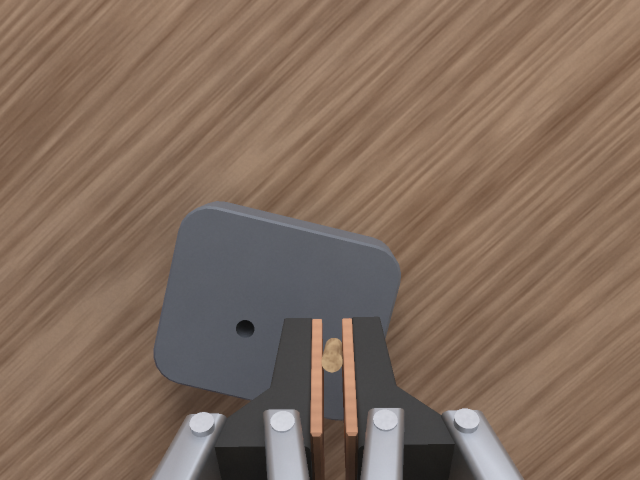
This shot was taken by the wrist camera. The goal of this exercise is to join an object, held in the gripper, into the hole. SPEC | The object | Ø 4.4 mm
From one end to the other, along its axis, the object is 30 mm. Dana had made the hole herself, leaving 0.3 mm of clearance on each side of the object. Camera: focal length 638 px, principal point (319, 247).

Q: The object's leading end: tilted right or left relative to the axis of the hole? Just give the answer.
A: Right
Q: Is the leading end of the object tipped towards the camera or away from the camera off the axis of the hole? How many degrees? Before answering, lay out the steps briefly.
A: If it were straight, the object would be seen about 17° from end-on
It's seen about 6° from end-on
Its back end leans 17 - 6 = 11° towards the camera, so its leading end points away from the camera
=> Away, 11°
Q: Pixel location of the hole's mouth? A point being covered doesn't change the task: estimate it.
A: (245, 328)
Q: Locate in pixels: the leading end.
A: (333, 346)
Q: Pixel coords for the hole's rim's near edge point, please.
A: (247, 320)
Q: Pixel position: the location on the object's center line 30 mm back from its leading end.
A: (331, 361)
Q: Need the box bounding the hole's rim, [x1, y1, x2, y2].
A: [236, 320, 254, 337]
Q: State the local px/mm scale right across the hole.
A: 3.8
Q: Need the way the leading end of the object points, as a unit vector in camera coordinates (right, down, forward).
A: [0.04, 0.05, 1.00]
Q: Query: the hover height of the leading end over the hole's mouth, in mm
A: 7.0 mm
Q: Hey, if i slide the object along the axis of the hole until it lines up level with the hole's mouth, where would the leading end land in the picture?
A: (333, 338)
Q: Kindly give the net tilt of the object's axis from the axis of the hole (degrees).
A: 12°
